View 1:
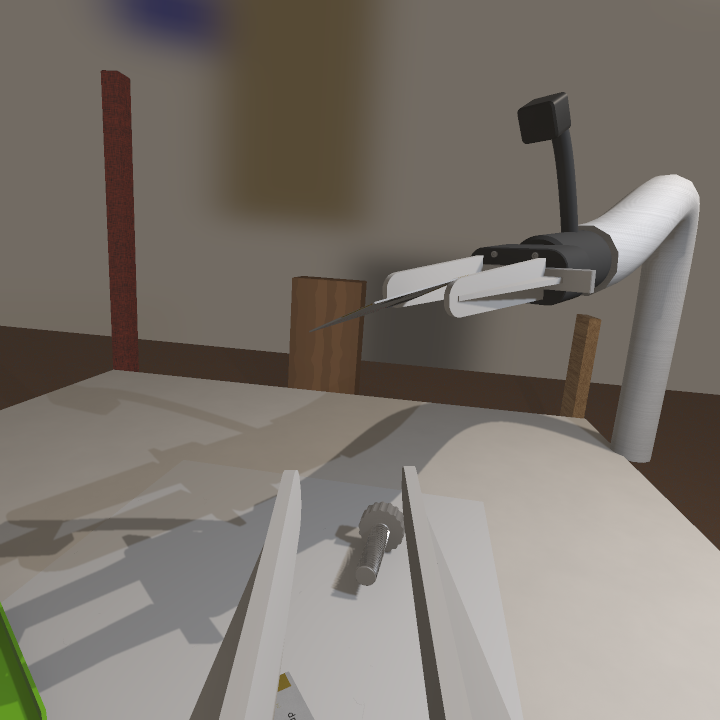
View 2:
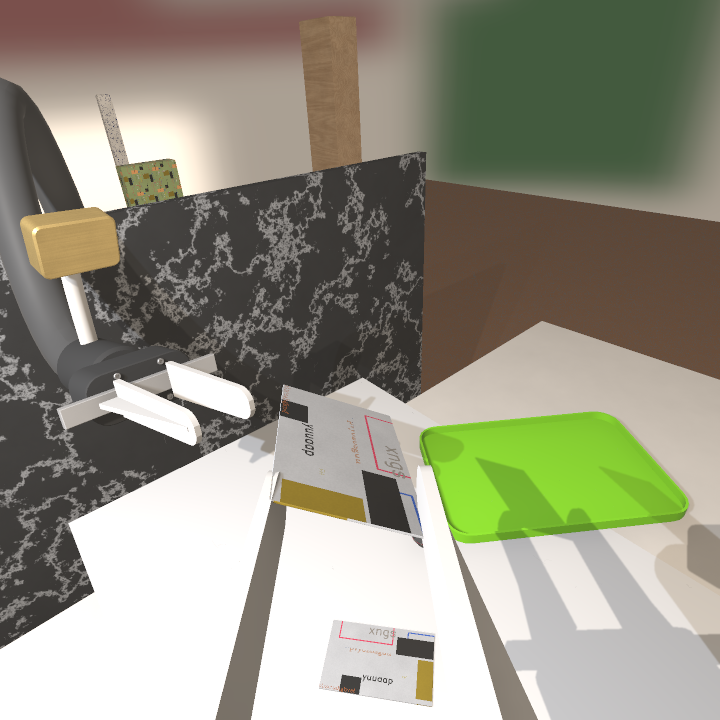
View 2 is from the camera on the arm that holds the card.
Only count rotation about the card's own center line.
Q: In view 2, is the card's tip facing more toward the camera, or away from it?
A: Away

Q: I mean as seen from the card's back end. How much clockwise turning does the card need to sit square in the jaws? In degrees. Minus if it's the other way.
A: -23
